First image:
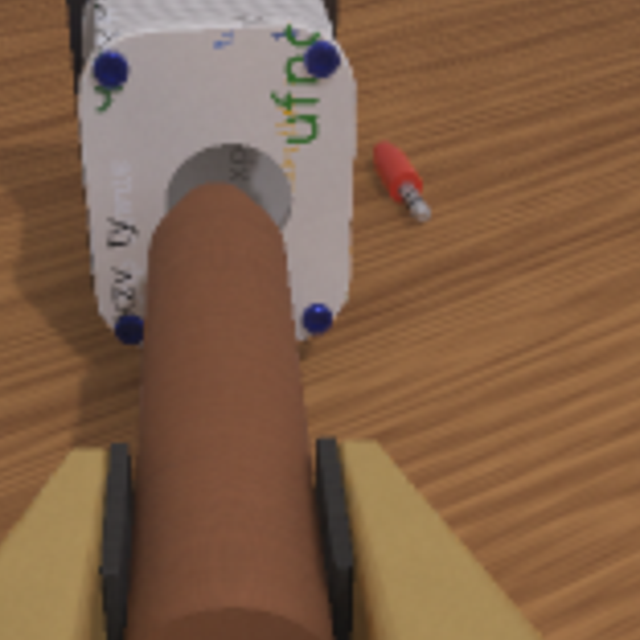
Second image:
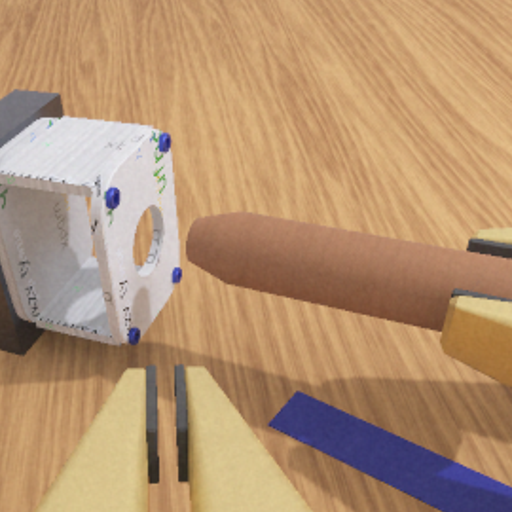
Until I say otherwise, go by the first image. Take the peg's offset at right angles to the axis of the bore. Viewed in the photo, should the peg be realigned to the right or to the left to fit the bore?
Right

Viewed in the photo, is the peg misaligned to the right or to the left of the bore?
Left

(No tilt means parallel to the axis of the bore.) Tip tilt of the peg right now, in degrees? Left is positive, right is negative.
-3°

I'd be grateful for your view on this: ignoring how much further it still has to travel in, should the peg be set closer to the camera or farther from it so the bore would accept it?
farther
